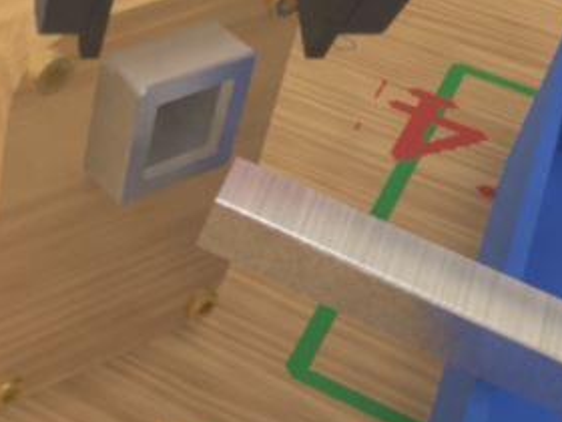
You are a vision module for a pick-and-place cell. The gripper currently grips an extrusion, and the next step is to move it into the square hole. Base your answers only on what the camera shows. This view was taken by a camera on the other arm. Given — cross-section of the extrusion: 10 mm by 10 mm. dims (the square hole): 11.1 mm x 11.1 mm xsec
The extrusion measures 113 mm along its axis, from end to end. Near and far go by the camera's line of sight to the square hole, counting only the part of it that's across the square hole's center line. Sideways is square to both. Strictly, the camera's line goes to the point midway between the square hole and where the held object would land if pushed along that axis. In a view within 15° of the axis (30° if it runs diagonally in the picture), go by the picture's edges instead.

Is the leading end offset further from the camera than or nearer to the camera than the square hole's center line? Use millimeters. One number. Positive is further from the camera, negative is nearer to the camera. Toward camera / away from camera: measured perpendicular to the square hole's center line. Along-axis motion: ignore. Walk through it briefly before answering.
Leading end at (216, 200), square hole at (188, 130)
Gap along the axis ≈ 5.9 mm
Pushed straight in, it lands at (189, 175)
Its miss has a component of 31.7 px further from the camera
Scale that way ≈ 3.85 px/mm
Offset = 31.7 / 3.85 = 8.2 mm
Final answer: 8.2
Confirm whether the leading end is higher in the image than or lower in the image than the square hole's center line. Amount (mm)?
4.5 mm lower
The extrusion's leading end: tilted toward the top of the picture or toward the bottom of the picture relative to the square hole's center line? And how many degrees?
18° down
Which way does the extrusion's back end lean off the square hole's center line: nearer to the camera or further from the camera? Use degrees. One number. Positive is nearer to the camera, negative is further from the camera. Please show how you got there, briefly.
If it were straight, the extrusion would be seen about 61° from end-on
It's seen about 89° from end-on
Its back end leans 89 - 61 = 28° further from the camera, so its leading end points nearer to the camera
Final answer: -28
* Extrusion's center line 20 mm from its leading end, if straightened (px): (319, 295)
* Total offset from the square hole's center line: 9.4 mm
